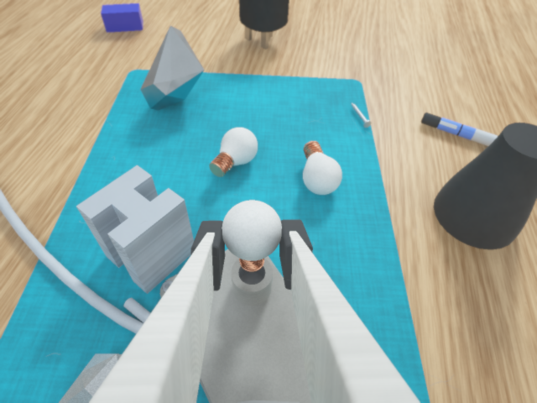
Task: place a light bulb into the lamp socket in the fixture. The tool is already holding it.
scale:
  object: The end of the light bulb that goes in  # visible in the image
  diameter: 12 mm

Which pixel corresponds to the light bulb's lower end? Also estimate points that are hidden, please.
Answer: [251, 260]

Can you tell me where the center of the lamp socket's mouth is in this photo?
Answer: [251, 272]

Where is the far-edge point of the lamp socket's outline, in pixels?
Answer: [251, 260]

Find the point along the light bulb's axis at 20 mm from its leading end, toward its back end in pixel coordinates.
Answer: [251, 238]

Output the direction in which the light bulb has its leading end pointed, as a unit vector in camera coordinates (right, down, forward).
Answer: [-0.04, 0.59, 0.80]

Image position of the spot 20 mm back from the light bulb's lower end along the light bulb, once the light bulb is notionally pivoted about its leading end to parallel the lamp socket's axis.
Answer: [251, 237]

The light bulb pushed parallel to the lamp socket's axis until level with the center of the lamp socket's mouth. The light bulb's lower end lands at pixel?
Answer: [251, 272]

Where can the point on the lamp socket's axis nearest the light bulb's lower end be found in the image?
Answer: [251, 261]

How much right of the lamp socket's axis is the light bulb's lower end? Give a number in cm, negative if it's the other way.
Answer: 0.00

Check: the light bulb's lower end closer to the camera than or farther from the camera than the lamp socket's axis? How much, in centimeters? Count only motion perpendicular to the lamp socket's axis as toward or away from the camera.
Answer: 0.02 cm farther
